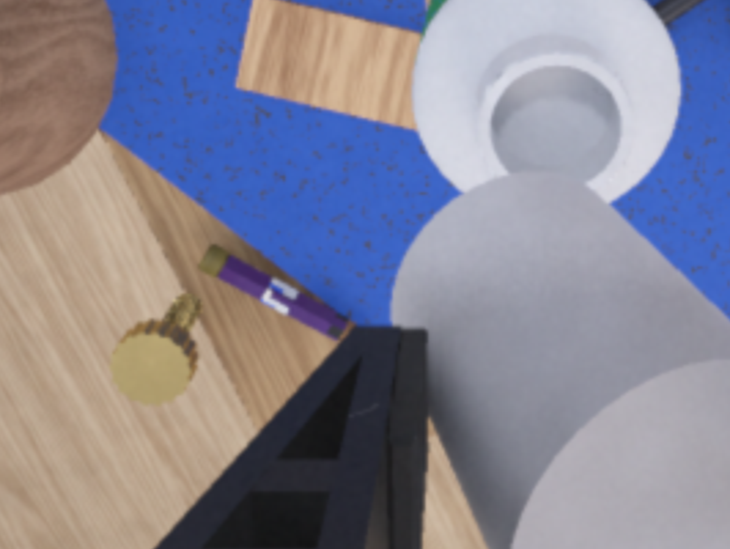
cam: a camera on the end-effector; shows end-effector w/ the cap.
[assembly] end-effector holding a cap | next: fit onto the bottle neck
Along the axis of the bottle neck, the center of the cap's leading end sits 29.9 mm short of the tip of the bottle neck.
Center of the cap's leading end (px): (511, 284)
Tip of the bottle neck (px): (555, 129)
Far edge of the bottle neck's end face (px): (567, 200)
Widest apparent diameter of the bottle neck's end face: 155 px
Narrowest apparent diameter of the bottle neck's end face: 146 px
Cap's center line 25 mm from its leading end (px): (637, 464)
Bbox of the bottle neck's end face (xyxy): [478, 54, 633, 201]
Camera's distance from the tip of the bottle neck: 12.0 cm
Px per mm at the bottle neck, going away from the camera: 7.0
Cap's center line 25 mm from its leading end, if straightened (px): (526, 455)
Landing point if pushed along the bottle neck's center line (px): (501, 172)
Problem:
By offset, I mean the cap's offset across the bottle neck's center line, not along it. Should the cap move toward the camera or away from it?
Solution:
toward
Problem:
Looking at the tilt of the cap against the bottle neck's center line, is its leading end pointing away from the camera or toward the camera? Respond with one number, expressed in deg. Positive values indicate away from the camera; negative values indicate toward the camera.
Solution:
-9
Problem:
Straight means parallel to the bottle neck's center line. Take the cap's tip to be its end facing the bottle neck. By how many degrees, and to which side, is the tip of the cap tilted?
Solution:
19° to the left
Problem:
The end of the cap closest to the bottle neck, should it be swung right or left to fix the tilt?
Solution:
It should be swung right.
